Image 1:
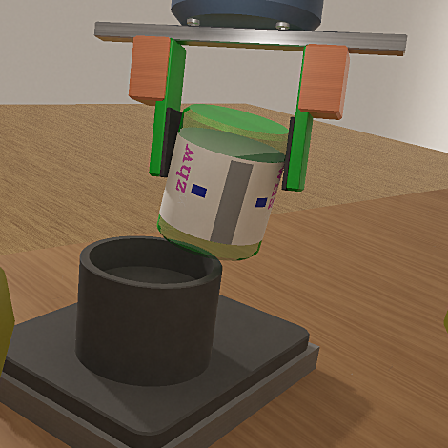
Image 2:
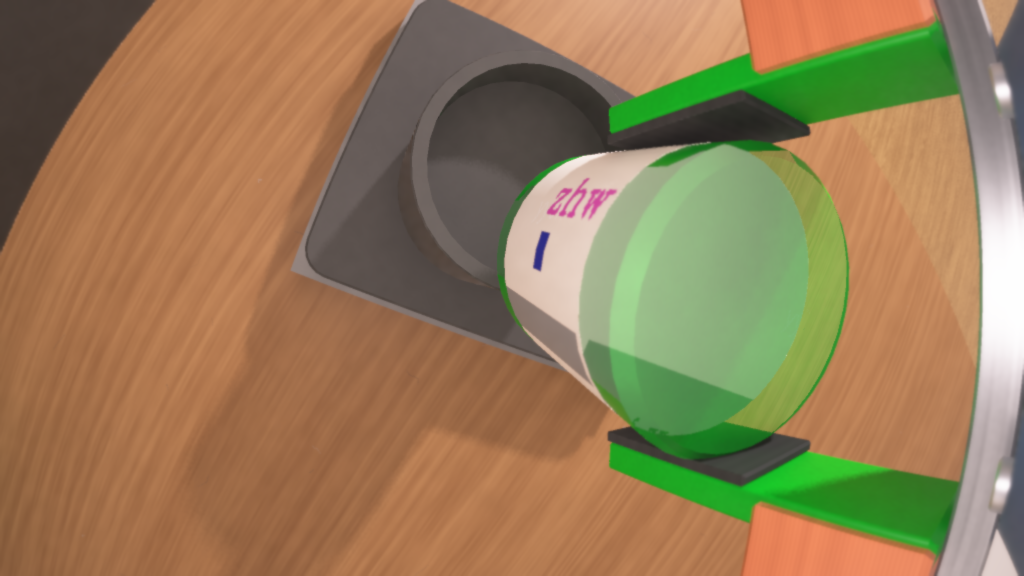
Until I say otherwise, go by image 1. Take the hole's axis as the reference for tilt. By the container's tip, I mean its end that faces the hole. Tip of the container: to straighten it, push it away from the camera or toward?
Toward
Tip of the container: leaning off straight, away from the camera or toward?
Away
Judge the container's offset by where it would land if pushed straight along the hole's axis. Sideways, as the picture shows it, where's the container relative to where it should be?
Too far right
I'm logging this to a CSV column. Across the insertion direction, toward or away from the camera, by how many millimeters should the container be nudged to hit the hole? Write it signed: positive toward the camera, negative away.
3.2
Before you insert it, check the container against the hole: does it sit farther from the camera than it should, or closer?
Farther
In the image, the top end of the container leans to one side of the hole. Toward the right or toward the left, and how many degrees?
Toward the right, 7°
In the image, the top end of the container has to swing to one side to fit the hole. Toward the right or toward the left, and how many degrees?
Toward the left, 7°
